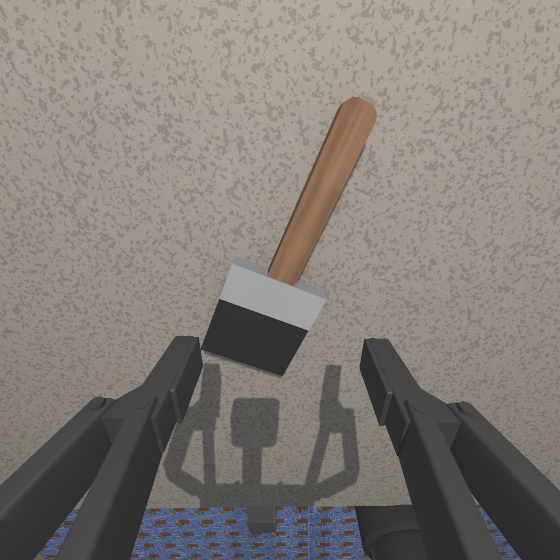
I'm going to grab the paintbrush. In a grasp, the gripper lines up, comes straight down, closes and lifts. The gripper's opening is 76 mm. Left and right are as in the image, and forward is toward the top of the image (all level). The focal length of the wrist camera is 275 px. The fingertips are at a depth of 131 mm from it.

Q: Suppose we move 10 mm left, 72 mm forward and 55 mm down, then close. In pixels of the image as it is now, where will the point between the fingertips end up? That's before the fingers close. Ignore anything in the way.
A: (263, 179)

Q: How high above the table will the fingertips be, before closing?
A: 6 mm

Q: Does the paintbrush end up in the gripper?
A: No.
